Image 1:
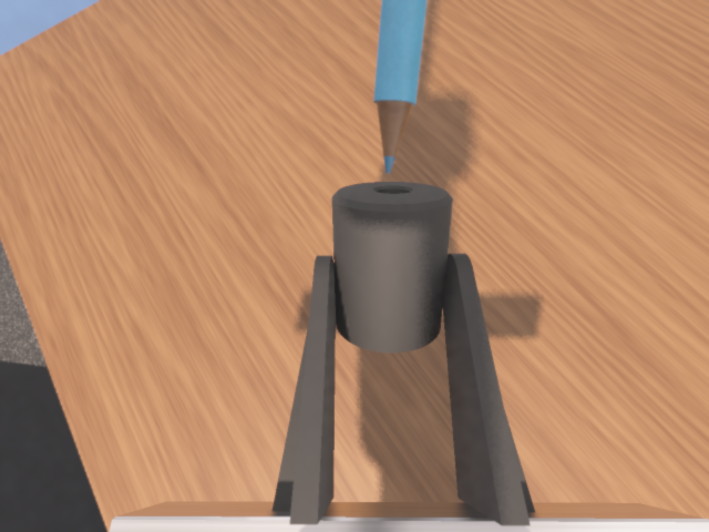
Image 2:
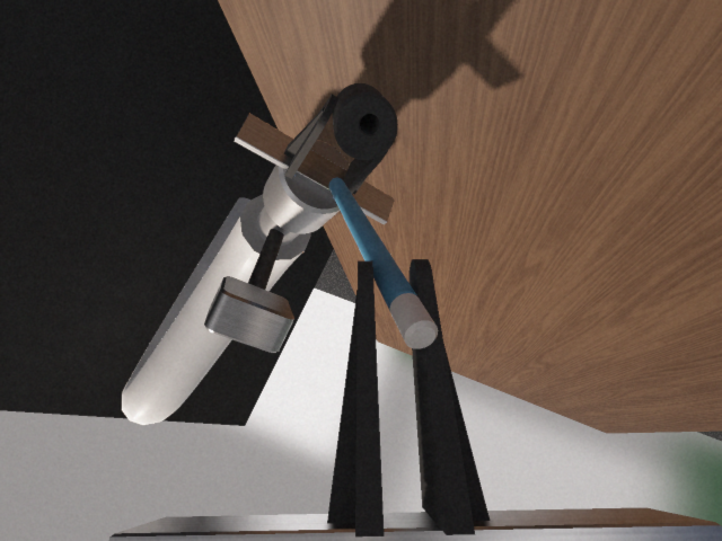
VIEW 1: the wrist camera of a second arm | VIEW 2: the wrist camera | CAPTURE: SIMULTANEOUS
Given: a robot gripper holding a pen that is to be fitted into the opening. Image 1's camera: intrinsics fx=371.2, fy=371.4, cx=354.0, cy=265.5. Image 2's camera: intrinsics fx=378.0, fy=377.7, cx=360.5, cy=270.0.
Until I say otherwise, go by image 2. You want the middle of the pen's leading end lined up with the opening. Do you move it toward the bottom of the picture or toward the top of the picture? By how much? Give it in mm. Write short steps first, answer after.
Leading end at (333, 178), opening at (369, 124)
Gap along the axis ≈ 9.6 mm
Pushed straight in, it lands at (332, 173)
Its miss has a component of 47.9 px toward the bottom of the picture
Scale that way ≈ 1.91 px/mm
Offset = 47.9 / 1.91 = 25.1 mm
So: Up, 25.1 mm

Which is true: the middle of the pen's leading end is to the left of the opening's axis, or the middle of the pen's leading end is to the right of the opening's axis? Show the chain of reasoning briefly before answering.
Leading end at (333, 178), opening at (369, 124)
Gap along the axis ≈ 9.6 mm
Pushed straight in, it lands at (332, 173)
Its miss has a component of 37.9 px to the left
Scale that way ≈ 1.88 px/mm
Offset = 37.9 / 1.88 = 20.2 mm
So: Left

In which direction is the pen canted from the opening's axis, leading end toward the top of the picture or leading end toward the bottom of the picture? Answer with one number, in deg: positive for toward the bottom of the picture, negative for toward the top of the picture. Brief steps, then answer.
Leading end at (333, 178)
50 mm back along its center line: (350, 210)
If it were straight, that would be at (335, 218)
The difference has a component of 6.5 px toward the top of the picture
At about 2.23 px/mm, that's 6.5 / 2.23 = 2.9 mm
Its tail end leans asin(2.9 / 50) = 3° that way, so its leading end points toward the bottom of the picture
So: +3

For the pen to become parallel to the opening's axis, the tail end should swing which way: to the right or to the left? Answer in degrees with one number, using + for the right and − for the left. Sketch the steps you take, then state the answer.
Leading end at (333, 178)
50 mm back along its center line: (350, 210)
If it were straight, that would be at (335, 218)
The difference has a component of 15.6 px to the right
At about 2.42 px/mm, that's 15.6 / 2.42 = 6.4 mm
Its tail end leans asin(6.4 / 50) = 7° that way, so its leading end points to the left
So: -7
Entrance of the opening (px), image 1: (393, 189)
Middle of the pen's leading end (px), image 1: (387, 173)
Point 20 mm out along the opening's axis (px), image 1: (395, 114)
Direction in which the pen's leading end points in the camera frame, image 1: [-0.07, 0.96, 0.28]
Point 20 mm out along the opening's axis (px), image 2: (374, 133)
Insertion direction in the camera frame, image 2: [-0.08, -0.53, 0.84]
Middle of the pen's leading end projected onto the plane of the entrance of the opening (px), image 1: (386, 220)

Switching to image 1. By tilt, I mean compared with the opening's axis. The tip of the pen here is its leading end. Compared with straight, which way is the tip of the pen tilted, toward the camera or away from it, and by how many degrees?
Toward the camera, 7°
